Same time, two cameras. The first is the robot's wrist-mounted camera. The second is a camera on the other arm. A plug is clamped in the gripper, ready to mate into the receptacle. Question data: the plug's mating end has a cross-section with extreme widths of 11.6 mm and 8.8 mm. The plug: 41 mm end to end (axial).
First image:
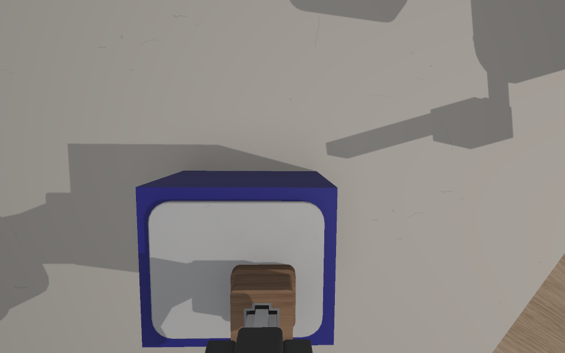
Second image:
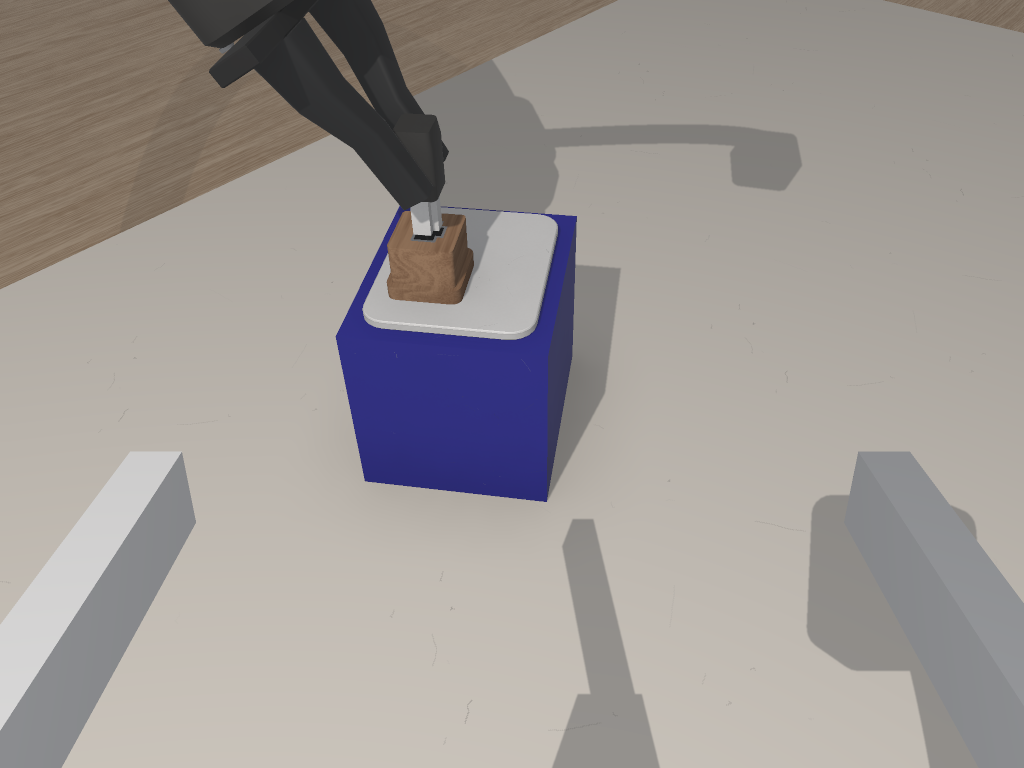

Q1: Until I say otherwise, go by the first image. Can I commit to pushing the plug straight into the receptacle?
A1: Yes. It's lined up and straight, so push it straight in.

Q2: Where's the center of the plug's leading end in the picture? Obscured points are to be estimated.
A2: (262, 322)

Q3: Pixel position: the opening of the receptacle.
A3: (261, 319)

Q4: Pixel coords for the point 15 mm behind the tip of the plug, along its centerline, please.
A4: (260, 345)

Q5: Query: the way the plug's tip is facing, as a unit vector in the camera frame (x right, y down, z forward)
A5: [-0.03, -0.12, 0.99]

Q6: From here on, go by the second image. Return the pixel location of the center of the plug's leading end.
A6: (426, 226)

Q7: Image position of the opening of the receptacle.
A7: (427, 230)

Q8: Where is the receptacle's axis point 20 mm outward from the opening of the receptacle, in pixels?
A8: (422, 182)

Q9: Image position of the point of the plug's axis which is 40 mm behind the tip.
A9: (415, 125)

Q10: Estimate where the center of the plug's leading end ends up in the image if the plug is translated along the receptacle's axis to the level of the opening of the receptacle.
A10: (426, 231)

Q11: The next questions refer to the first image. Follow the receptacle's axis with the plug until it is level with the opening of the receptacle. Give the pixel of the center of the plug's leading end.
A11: (262, 319)
